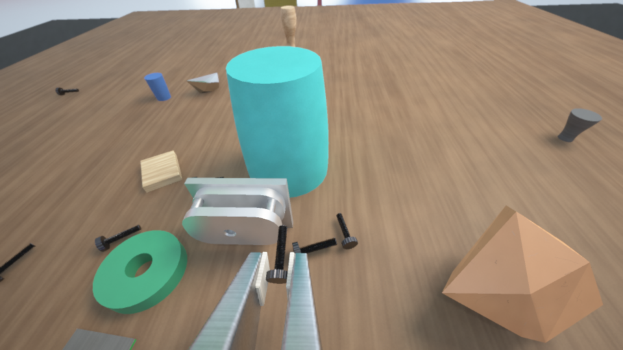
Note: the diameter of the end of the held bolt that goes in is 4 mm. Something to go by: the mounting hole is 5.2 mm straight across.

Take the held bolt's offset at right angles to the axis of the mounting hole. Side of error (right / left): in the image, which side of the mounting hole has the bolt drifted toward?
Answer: Right
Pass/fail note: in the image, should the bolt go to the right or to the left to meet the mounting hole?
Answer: To the left
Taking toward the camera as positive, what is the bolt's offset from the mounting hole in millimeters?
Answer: 29.0 mm
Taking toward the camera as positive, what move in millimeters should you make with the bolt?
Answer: -29.0 mm
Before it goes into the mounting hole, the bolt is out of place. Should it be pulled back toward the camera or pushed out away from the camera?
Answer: Pushed out
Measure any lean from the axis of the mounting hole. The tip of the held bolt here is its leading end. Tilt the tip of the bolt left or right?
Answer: Right
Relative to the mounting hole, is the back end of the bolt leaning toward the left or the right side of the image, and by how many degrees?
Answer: Toward the right side, 3 degrees
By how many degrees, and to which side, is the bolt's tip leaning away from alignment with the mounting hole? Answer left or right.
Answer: 3 degrees, left
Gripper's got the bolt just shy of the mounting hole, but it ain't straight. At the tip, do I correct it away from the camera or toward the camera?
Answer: Away
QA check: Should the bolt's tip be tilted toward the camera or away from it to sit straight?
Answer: The tip should be tilted 6° away from the camera.
